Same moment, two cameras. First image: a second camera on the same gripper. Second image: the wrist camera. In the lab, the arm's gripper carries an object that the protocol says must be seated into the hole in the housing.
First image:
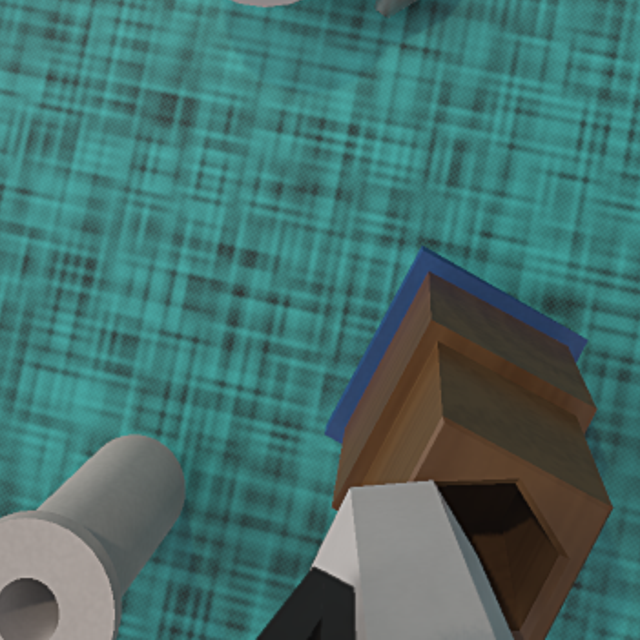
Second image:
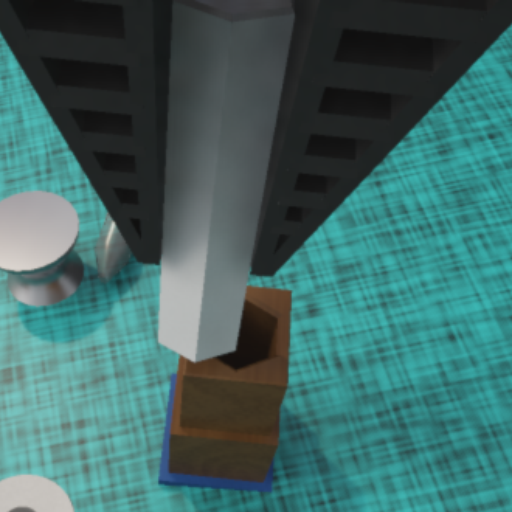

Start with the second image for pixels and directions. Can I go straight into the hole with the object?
No. Swing the object's tail end 12.1 degrees closer to the camera, pivoting on its tip. Move the object 8 mm right and 3 mm farther from the camera. Then push it straight in.
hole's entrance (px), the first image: [476, 563]
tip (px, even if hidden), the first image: [393, 561]
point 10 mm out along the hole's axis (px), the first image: [483, 627]
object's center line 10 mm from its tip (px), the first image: [402, 605]
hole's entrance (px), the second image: [239, 330]
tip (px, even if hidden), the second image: [198, 332]
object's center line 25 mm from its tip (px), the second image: [210, 219]
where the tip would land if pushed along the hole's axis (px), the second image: [197, 338]
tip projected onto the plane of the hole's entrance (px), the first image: [394, 551]
